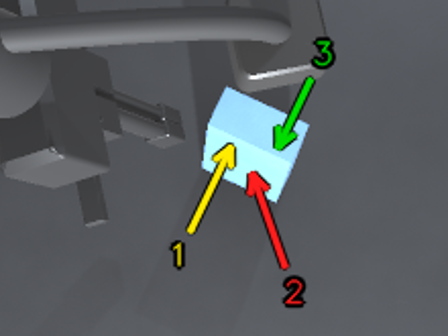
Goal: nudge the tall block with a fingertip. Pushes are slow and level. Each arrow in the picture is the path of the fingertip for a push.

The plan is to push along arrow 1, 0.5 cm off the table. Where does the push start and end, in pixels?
From [190, 230] to [230, 147]

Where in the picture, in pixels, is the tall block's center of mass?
[252, 147]

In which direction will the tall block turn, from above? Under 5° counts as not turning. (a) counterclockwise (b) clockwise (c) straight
b
